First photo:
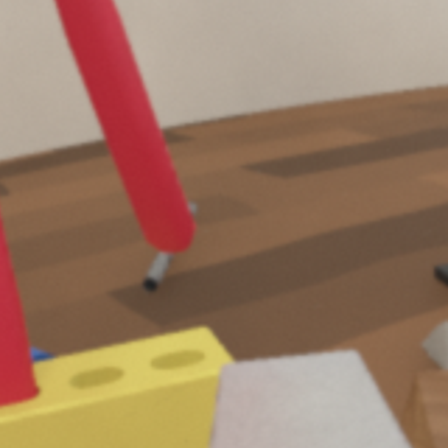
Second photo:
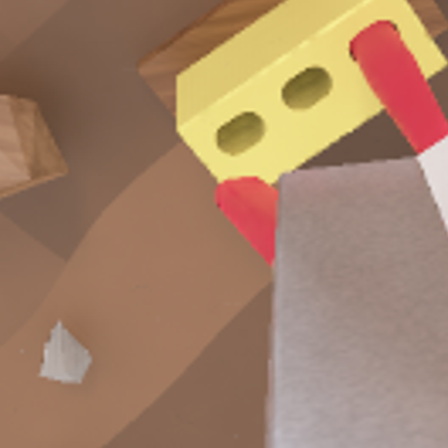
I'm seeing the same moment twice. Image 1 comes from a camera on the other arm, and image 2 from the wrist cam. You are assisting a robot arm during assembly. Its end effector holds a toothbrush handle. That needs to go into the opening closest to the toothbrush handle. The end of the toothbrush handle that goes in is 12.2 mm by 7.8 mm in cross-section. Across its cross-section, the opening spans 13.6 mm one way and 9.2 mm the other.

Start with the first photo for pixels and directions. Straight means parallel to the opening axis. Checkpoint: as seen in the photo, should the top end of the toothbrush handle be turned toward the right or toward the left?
right
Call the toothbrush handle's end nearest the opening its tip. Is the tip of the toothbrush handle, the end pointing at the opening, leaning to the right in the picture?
Yes
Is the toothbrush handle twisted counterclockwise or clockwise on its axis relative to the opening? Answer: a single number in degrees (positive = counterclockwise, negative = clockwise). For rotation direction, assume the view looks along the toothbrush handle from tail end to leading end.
-33
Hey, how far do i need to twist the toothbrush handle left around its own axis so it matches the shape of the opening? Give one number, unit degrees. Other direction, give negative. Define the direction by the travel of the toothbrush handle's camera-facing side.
-33
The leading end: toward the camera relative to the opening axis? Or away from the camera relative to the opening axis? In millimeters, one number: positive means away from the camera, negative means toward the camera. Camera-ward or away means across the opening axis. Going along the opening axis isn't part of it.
+1
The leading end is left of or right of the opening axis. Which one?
Right
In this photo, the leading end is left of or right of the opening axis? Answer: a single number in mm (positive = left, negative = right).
-3
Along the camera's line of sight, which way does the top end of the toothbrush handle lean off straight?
Toward the camera
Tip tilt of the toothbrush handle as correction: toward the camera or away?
As correction, the tip should be tilted 14° toward the camera.
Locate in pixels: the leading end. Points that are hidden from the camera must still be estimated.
(176, 246)
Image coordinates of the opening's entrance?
(177, 359)
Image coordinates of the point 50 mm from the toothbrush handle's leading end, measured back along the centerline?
(101, 49)
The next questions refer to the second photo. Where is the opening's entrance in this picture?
(240, 133)
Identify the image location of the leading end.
(239, 191)
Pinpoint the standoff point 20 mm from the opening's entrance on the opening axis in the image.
(246, 169)
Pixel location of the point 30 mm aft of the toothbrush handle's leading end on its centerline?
(266, 217)
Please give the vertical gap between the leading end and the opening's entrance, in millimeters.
28 mm
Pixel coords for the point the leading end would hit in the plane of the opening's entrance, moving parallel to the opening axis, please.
(232, 139)
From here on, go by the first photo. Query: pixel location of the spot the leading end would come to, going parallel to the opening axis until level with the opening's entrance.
(188, 357)
